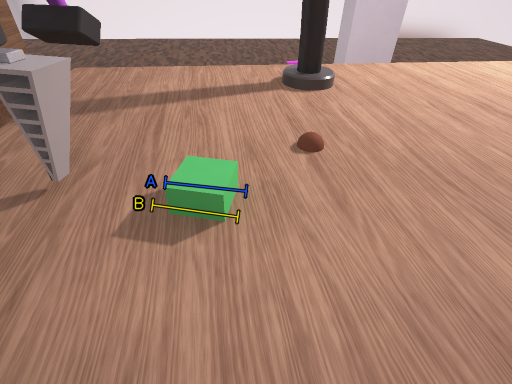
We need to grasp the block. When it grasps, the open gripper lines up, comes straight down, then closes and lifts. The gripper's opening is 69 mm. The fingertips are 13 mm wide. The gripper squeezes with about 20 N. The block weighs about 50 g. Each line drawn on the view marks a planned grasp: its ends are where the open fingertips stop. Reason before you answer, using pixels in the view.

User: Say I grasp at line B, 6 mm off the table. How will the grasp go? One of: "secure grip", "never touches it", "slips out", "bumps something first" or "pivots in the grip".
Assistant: Open fingertips: (152, 204) and (237, 216)
Way in: clear.
The fingers overlap it by 20 mm from their tips.
Width at the pads: 44 mm
Once gripped, the pads press on it head-on.
Weight: about 50 g
Center of mass: (204, 186), 22 mm horizontally from the middle of where it's gripped
The pads can hold that.
Answer: secure grip
